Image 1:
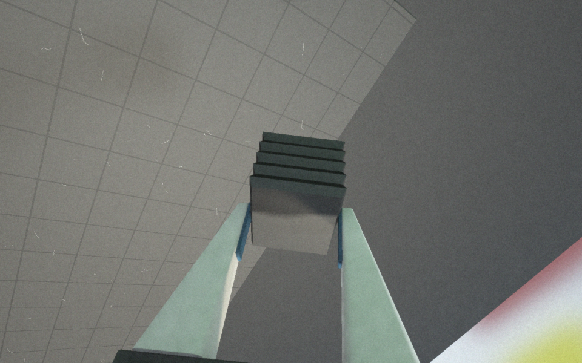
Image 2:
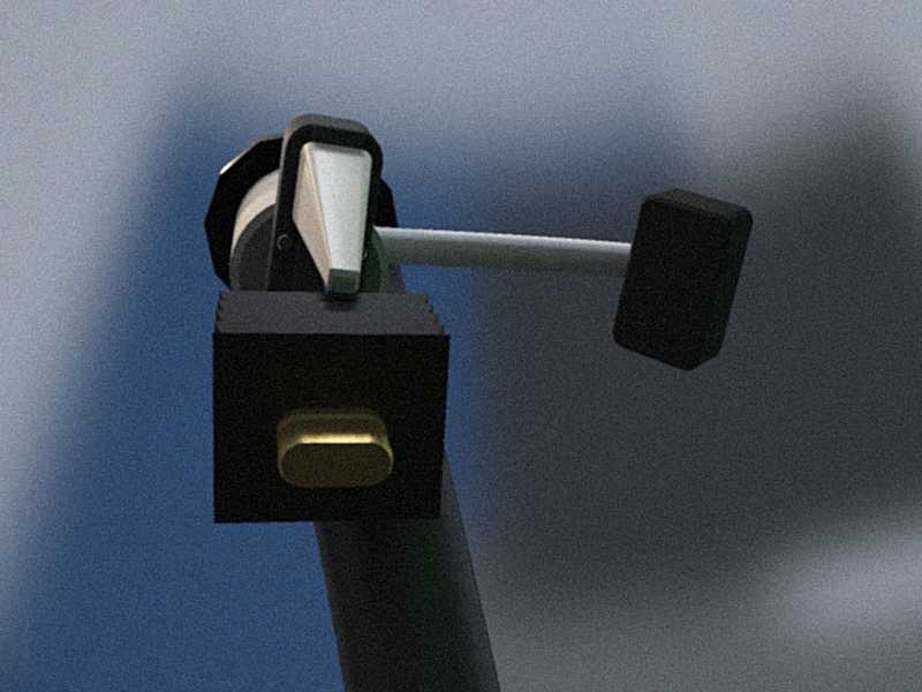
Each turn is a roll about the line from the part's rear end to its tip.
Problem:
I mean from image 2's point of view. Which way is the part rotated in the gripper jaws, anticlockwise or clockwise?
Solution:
anticlockwise
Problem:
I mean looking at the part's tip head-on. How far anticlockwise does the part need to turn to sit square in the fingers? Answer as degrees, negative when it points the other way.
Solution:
-7
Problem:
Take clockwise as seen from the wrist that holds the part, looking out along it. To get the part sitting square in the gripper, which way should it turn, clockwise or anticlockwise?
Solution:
anticlockwise
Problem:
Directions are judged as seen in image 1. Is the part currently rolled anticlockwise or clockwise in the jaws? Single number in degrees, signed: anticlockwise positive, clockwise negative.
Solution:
-7
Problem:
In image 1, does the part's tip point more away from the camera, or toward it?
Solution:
away
